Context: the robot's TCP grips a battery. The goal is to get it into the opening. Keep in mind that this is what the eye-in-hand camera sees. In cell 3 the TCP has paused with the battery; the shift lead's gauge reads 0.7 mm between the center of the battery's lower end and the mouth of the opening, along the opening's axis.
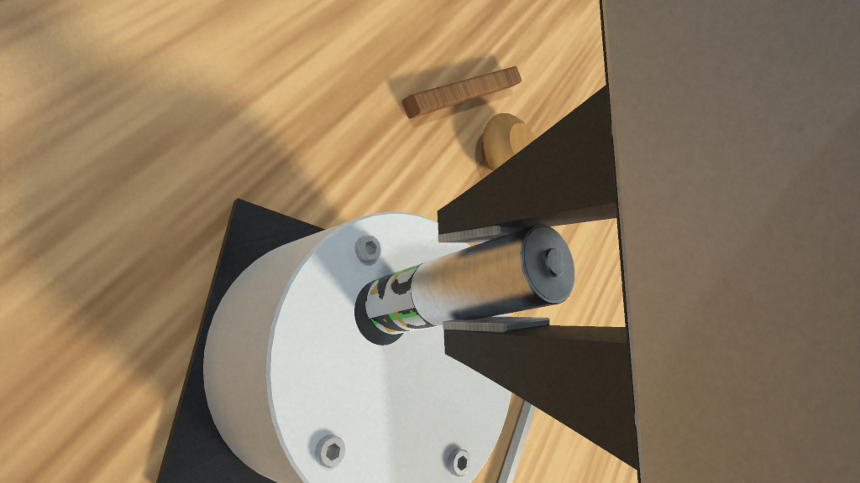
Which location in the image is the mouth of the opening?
(382, 311)
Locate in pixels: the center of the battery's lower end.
(389, 305)
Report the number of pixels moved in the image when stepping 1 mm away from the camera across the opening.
3.4
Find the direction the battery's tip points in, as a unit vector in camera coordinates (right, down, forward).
[-0.61, 0.23, 0.75]
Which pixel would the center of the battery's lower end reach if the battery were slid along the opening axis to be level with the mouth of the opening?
(388, 305)
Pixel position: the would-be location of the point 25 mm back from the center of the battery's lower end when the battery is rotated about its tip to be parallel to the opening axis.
(458, 297)
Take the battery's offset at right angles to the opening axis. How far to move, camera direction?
1.7 mm toward the camera.
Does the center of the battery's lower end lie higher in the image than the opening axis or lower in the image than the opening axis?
higher
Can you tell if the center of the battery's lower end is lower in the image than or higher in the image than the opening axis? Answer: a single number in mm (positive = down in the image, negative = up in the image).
-1.5
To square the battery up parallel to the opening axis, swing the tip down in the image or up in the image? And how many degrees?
4.6° up
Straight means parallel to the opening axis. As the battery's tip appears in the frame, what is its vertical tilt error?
Tip tilted down
